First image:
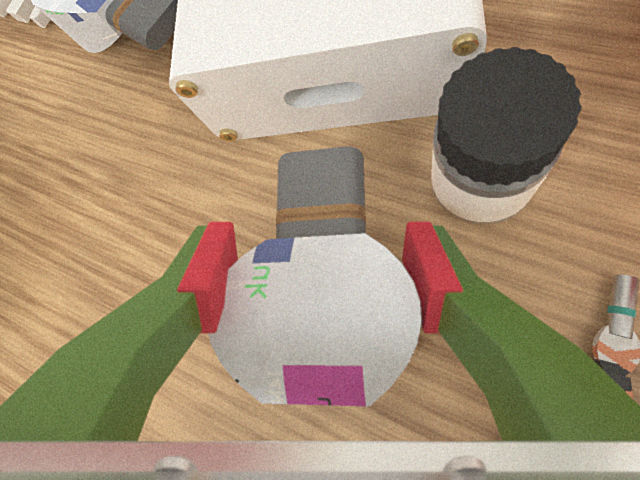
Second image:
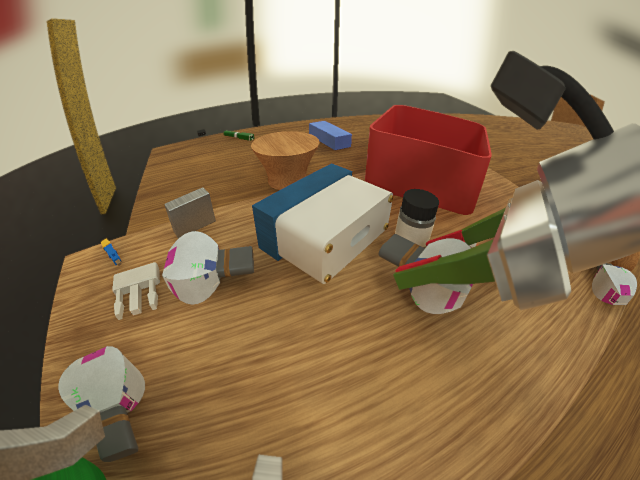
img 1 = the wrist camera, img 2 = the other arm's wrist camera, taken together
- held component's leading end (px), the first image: (320, 156)
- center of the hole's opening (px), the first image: (323, 95)
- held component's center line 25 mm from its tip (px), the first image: (320, 238)
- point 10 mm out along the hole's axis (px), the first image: (323, 123)
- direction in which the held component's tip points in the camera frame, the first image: [0.00, -0.97, 0.26]
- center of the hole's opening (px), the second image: (360, 235)
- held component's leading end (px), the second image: (387, 244)
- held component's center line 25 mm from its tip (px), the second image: (417, 260)
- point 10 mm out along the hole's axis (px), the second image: (371, 241)
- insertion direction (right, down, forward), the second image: [-0.76, -0.43, 0.49]
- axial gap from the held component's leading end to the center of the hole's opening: 23.3 mm
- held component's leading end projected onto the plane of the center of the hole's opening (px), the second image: (361, 231)
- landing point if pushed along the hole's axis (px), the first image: (320, 87)
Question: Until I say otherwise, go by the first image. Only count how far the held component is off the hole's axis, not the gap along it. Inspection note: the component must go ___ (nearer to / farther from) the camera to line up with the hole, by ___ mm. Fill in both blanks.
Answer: Farther from, 4.2 mm
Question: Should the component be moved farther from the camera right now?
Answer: Yes
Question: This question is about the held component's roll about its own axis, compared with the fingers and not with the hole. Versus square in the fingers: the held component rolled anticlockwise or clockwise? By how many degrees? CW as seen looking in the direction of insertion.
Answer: anticlockwise, 13 degrees
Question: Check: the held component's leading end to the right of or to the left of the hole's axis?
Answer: left
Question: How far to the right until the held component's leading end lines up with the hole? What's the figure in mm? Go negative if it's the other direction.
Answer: 1.0
